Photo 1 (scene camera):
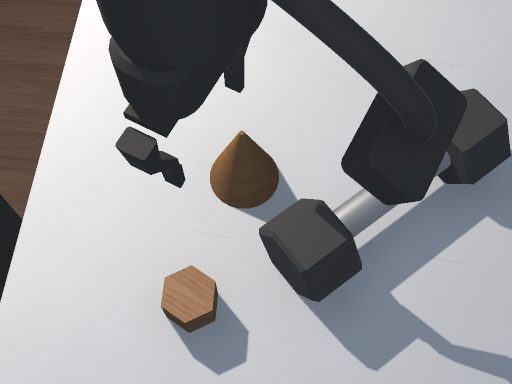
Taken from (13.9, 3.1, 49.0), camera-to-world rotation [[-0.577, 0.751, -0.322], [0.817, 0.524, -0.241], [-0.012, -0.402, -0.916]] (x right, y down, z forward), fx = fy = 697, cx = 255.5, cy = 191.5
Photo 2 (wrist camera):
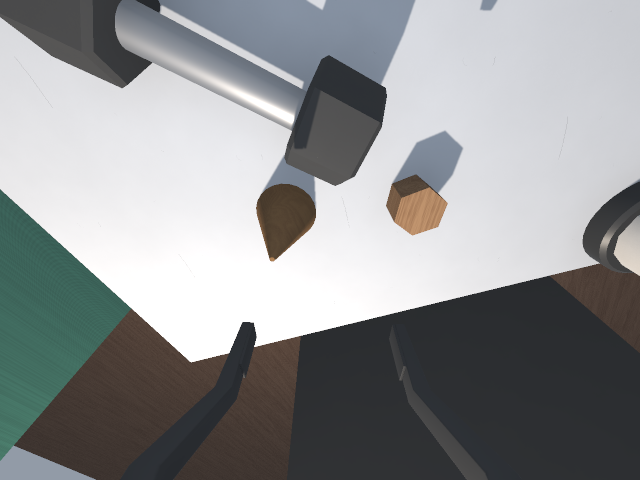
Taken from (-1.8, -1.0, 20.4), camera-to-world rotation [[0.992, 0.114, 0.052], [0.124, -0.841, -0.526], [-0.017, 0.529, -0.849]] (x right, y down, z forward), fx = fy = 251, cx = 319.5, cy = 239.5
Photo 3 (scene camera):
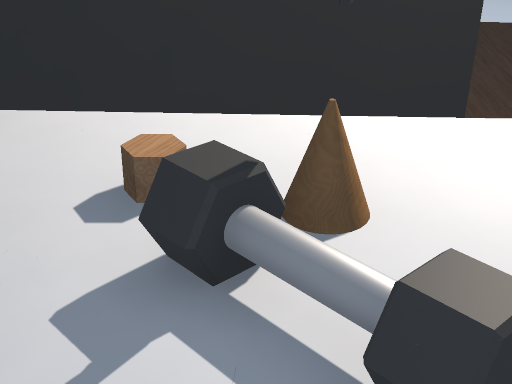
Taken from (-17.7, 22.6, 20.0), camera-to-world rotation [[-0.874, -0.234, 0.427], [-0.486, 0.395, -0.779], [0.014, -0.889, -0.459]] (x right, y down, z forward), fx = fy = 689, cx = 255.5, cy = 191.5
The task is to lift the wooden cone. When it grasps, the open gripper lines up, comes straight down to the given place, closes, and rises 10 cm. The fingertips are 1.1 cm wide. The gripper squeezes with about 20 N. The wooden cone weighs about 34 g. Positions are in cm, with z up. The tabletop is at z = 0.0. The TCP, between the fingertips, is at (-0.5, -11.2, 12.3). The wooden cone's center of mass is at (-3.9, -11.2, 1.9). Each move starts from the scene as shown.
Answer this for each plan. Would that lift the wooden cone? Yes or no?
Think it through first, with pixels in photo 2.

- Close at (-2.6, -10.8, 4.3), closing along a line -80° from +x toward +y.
Open fingertips: (291, 192) and (300, 269)
Their height above the table: 4.3 cm
Way in: clear.
The fingers overlap it by 0.9 cm from their tips.
They meet a corner or a slope.
That's too steep for friction to hold.
Answer: No

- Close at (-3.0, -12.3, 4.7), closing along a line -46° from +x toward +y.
Open fingertips: (259, 222) and (316, 280)
Their height above the table: 4.7 cm
Way in: clear.
The fingers overlap it by 2.4 cm from their tips.
Width at the pads: 1.9 cm
Once gripped, the pads press on it about 20° from head-on.
Weight: about 34 g
Center of mass: (283, 222), 0.1 cm horizontally from the middle of where it's gripped
The pads can hold that.
Answer: Yes
